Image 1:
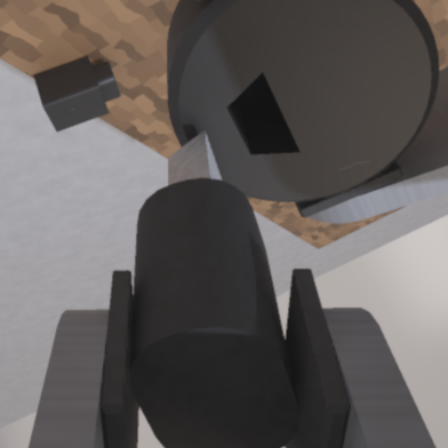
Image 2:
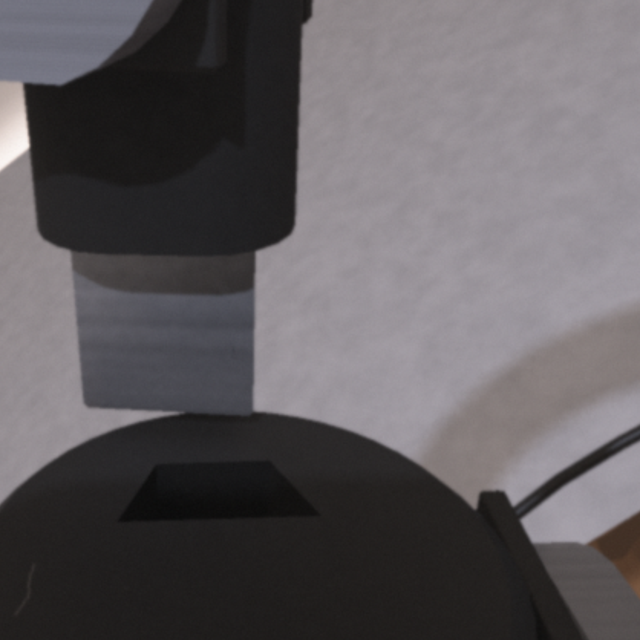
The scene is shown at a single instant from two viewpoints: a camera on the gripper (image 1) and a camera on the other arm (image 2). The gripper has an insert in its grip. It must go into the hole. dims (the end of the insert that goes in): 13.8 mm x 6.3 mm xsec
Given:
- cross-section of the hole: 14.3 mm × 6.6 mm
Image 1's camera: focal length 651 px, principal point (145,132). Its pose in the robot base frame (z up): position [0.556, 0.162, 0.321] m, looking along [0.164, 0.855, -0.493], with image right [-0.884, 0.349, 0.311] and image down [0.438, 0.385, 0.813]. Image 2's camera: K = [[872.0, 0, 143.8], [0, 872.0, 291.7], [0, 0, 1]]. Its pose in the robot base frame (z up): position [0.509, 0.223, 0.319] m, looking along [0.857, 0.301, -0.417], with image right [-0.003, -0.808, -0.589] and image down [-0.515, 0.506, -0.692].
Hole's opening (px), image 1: (260,122)
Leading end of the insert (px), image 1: (197,173)
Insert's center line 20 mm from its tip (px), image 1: (205,267)
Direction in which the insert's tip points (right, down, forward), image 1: [0.02, -0.50, 0.86]
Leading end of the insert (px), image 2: (172,392)
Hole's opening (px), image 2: (215,489)
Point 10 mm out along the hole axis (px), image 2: (214,371)
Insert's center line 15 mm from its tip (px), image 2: (166,225)
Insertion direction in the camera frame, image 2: [0.04, 0.90, 0.43]
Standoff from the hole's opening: 1 mm
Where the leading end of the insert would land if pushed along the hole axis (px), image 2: (172,406)
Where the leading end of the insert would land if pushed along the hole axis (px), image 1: (196,167)

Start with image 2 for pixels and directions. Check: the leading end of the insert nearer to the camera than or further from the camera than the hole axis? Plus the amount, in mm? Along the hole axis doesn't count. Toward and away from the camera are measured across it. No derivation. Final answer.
11 mm further

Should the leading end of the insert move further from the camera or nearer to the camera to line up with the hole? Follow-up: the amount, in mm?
11 mm nearer

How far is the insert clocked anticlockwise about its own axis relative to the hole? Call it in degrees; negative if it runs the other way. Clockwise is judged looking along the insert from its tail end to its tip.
-8

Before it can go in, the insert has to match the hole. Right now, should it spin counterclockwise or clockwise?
counterclockwise

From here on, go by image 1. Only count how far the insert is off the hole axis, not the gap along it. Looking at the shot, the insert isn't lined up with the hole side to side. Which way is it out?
Left

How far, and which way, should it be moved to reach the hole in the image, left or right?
10 mm right
